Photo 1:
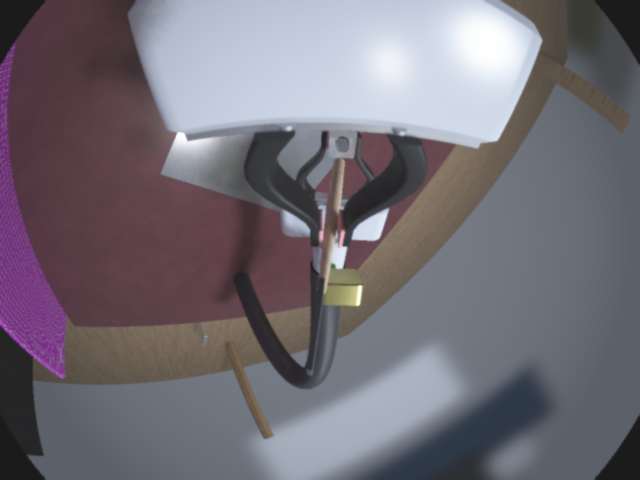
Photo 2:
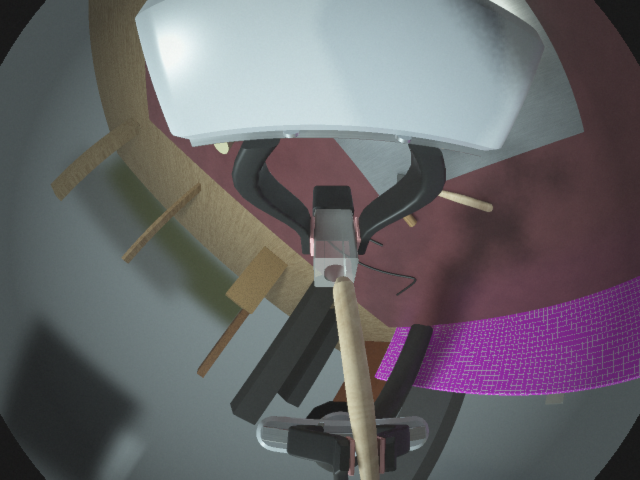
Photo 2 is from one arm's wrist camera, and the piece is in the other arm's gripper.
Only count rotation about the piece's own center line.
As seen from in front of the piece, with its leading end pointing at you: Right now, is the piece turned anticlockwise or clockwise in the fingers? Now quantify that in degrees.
0 degrees
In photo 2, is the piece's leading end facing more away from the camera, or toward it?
Away
